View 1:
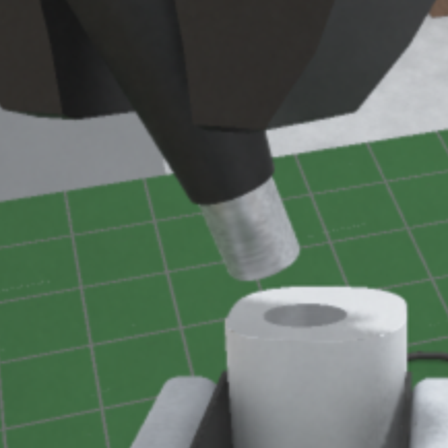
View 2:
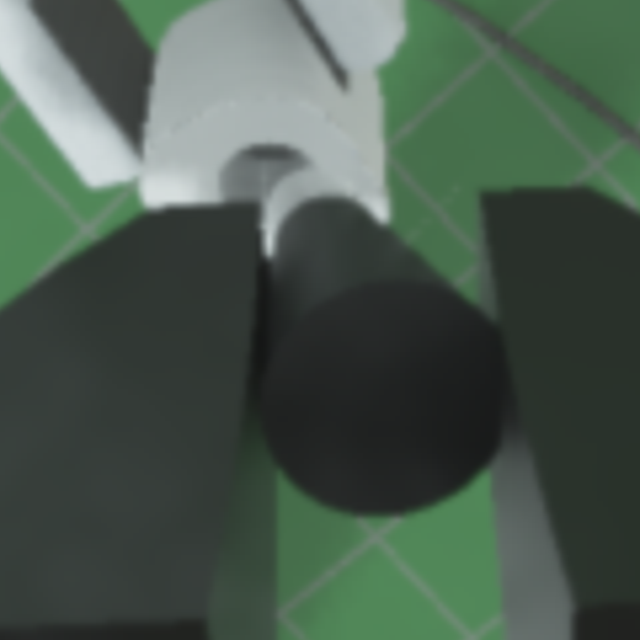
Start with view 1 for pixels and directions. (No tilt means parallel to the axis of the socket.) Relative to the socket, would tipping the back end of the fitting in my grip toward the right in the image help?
Yes
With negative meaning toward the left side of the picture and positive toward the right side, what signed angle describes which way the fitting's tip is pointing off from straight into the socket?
+18°
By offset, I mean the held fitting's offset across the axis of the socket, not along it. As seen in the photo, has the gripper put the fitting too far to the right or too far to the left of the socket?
It has put it too far to the left.
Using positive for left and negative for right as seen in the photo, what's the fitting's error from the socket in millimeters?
+4.1 mm
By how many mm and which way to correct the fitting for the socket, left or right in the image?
4.1 mm right
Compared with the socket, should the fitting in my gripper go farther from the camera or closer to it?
It should go closer to the camera.
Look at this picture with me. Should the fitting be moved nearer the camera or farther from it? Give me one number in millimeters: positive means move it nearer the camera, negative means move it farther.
+1.0 mm
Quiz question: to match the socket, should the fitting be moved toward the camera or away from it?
Toward it
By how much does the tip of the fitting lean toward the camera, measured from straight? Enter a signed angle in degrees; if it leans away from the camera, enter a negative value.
-12°
